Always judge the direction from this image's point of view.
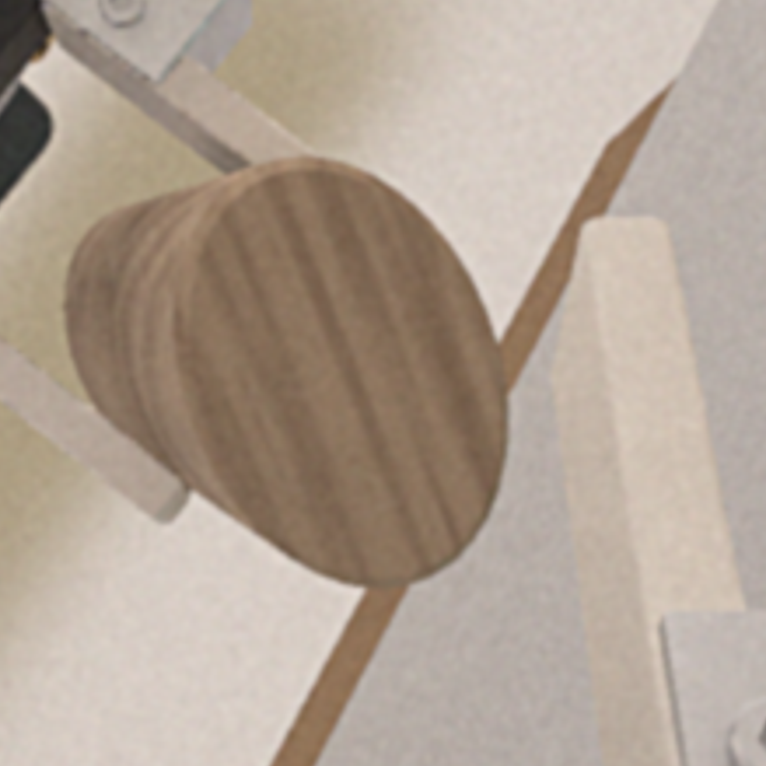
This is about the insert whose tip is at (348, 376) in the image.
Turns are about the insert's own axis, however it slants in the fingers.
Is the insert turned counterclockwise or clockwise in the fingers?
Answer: Clockwise
